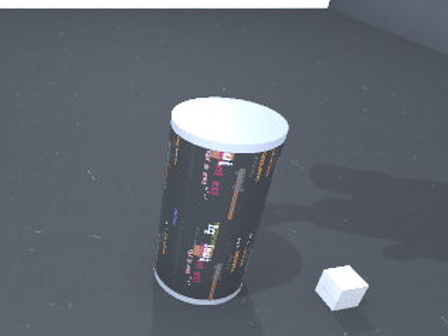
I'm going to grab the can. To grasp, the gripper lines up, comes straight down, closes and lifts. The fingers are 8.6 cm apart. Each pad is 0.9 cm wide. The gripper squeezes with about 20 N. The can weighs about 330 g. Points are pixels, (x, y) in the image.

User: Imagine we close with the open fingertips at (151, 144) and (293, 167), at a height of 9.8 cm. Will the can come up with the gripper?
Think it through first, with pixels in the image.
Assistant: Way in: clear.
The fingers overlap it by 2.4 cm from their tips.
Width at the pads: 6.5 cm
Once gripped, the pads press on it head-on.
Weight: about 330 g
Center of mass: (211, 205), 0.1 cm horizontally from the middle of where it's gripped
The pads can hold that.
Answer: Yes
